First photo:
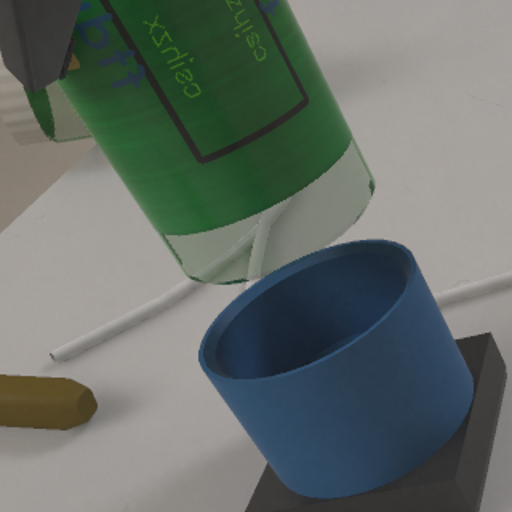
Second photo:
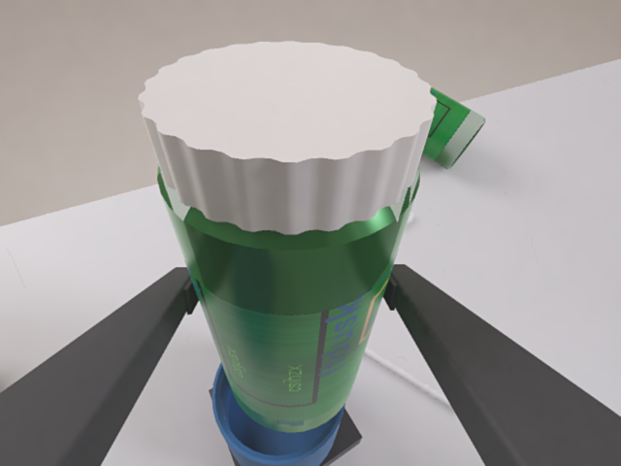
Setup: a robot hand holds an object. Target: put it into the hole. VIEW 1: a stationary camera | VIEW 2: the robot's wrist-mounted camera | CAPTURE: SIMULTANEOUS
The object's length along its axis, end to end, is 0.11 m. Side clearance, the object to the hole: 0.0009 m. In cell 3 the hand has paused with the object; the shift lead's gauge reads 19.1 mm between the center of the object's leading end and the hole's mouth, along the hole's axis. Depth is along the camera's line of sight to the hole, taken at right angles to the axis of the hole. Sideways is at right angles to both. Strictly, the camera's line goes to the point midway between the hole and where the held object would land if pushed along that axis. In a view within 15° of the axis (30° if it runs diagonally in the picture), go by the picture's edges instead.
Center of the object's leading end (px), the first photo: (282, 228)
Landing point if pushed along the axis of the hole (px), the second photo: (292, 381)
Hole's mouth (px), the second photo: (280, 384)
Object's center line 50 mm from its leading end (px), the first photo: (167, 27)
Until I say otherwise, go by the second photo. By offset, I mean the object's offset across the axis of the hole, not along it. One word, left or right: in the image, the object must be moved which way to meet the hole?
left
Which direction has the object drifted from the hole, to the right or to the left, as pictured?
It has drifted to the right.
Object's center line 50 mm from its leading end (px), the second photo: (292, 290)
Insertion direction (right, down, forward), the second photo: [-0.03, 0.71, 0.70]
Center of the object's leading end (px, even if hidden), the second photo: (292, 362)
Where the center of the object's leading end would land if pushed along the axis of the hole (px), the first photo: (319, 291)
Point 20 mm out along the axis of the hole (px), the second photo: (278, 365)
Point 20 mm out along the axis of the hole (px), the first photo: (267, 238)
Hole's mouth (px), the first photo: (307, 305)
